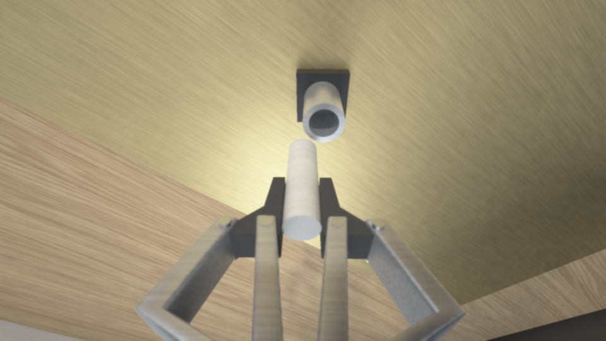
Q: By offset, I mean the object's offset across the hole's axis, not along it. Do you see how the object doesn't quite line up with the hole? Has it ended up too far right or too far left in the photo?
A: It's ended up too far left.
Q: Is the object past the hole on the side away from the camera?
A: Yes
